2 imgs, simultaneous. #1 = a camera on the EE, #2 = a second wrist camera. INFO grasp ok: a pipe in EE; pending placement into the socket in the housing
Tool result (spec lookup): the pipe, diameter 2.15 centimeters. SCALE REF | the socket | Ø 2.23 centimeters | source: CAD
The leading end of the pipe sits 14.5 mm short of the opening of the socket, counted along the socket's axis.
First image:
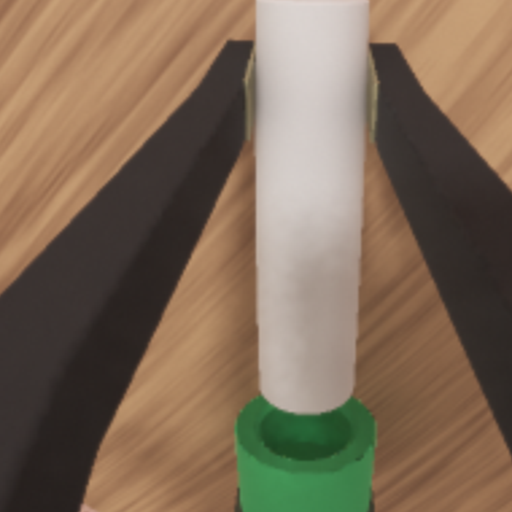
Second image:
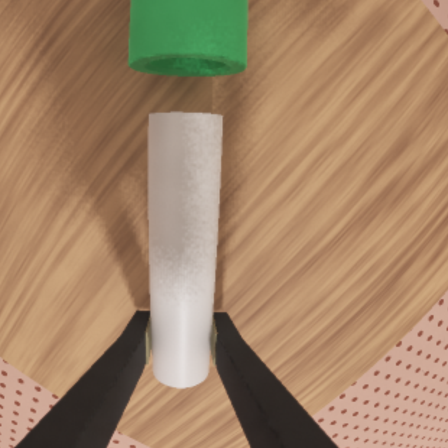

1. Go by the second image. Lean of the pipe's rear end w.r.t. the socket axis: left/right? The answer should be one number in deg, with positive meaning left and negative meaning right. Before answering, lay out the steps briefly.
Tip at (185, 114)
50 mm back along its center line: (182, 273)
If it were straight, that would be at (182, 273)
The difference has a component of 0.3 px right
At about 3.07 px/mm, that's 0.3 / 3.07 = 0.1 mm
Its rear end leans asin(0.1 / 50) = 0° that way
=> 0
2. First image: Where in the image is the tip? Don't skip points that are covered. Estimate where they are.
(306, 384)
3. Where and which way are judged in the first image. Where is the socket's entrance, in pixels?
(305, 426)
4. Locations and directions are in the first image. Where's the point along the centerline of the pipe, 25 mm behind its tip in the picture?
(307, 299)
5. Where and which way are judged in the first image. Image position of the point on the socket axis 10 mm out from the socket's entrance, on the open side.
(306, 397)
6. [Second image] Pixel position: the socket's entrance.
(187, 67)
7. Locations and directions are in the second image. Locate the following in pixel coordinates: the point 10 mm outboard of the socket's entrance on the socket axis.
(186, 99)
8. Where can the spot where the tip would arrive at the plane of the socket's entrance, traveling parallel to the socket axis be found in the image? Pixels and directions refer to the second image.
(187, 67)
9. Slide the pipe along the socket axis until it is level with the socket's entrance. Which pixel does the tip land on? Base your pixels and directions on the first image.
(306, 425)
